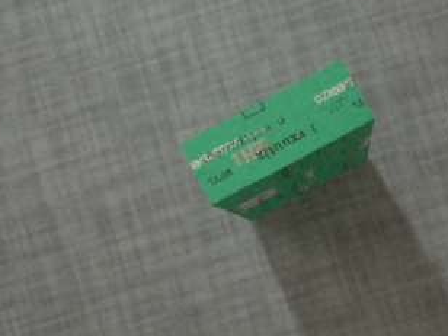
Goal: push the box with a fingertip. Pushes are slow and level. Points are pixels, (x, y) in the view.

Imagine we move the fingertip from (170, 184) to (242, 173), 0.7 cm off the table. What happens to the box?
It slides along with almost no turn.
